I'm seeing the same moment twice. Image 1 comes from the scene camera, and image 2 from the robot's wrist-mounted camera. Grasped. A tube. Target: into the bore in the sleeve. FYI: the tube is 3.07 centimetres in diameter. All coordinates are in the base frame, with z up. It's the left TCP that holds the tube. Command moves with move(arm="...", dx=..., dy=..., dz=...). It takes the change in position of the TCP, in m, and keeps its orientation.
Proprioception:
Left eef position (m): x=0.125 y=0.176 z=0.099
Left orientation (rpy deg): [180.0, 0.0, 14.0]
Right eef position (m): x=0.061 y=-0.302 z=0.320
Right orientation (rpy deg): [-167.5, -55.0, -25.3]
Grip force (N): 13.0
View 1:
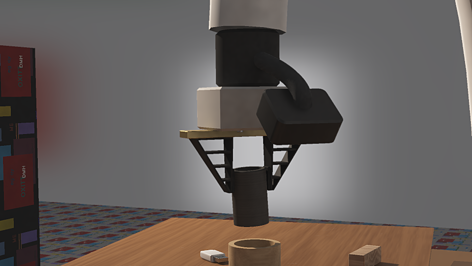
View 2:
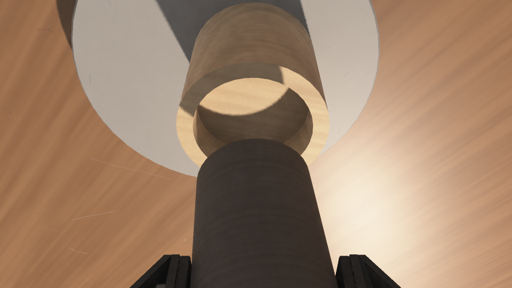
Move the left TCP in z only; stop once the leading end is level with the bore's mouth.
move(arm="left", dx=0.000, dy=0.000, dz=-0.017)
